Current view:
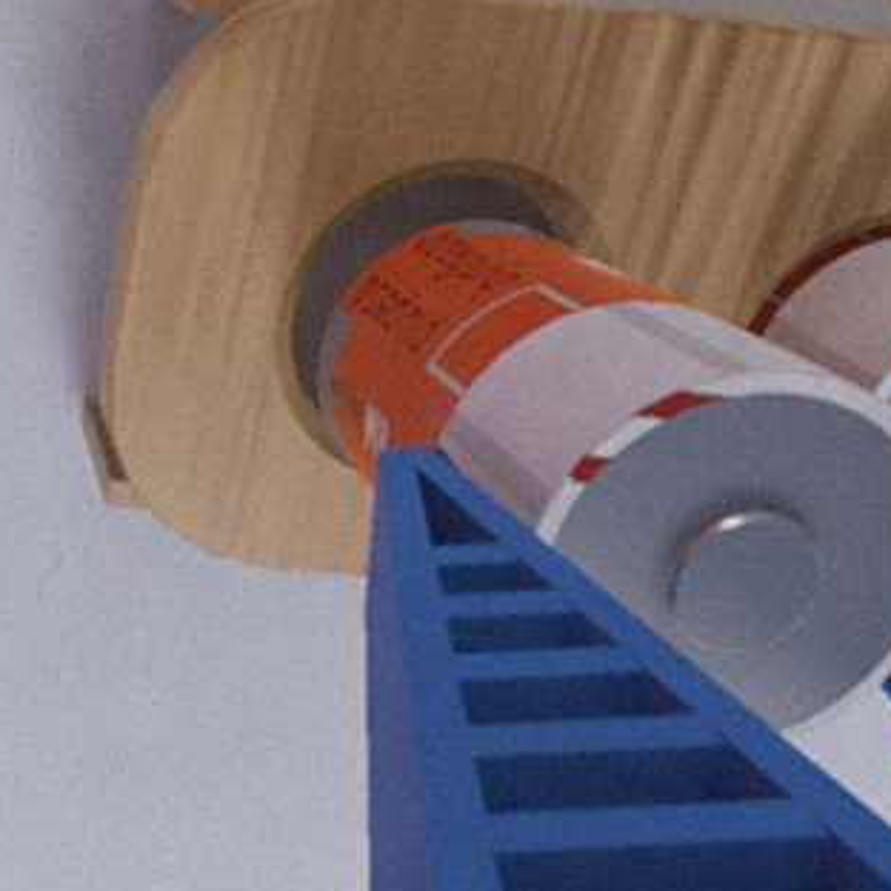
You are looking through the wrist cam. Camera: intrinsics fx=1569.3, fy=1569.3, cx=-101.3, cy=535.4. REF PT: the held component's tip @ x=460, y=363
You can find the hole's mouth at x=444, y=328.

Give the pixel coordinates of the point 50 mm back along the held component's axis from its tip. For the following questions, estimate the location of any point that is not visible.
x=736, y=578
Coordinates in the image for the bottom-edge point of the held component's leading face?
x=442, y=497
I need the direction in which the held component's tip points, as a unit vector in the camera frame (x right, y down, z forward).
[0.00, -0.36, 0.93]
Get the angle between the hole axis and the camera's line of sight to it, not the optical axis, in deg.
26.6 degrees
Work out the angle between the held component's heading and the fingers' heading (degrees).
4.6 degrees
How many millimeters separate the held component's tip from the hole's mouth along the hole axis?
7 mm
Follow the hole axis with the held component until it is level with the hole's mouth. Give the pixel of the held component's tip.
x=434, y=337
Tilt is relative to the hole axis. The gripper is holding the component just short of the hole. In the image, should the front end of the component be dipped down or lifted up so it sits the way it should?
up
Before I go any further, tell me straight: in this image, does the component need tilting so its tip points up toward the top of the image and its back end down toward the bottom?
Yes
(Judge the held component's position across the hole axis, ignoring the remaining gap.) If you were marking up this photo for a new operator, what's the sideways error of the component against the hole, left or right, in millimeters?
Left, 1 mm
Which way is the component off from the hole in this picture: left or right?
left
